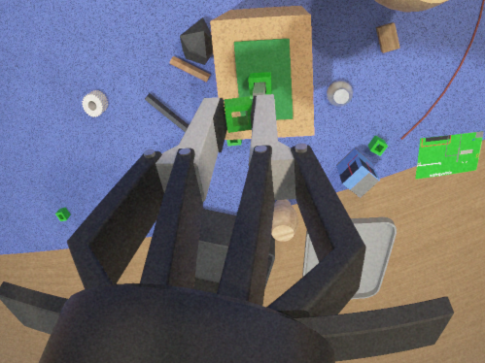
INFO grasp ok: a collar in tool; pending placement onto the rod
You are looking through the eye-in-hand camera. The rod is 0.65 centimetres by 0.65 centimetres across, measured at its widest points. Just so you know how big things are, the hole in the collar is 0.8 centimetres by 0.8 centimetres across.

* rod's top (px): (258, 98)
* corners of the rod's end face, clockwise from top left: (252, 93), (263, 92), (264, 102), (253, 103)
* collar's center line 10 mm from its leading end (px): (239, 116)
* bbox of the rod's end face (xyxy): [252, 92, 264, 103]
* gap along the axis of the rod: 19 mm
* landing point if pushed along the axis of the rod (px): (241, 98)
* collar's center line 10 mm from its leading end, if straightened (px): (235, 116)
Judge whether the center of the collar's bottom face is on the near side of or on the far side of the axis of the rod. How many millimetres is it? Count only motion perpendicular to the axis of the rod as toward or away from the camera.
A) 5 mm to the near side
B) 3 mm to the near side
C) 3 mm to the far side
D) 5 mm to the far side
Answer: C
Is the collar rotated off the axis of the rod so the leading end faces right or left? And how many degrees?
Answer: 11 deg left
